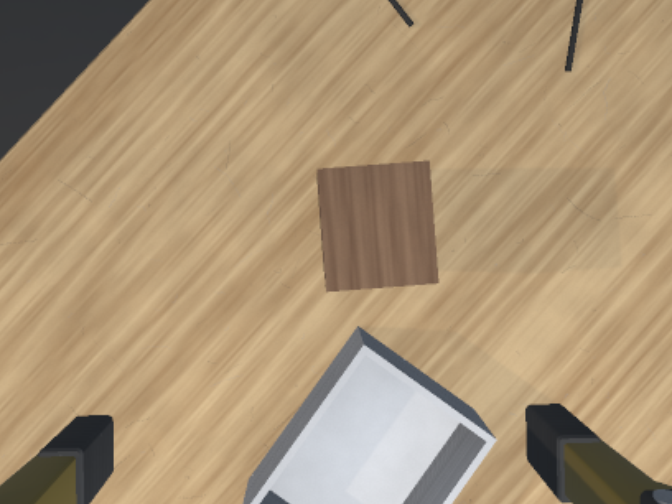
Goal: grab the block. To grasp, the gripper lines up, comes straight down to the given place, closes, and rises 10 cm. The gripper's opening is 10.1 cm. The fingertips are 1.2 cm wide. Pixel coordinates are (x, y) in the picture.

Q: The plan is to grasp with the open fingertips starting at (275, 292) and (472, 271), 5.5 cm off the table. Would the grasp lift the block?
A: Yes.
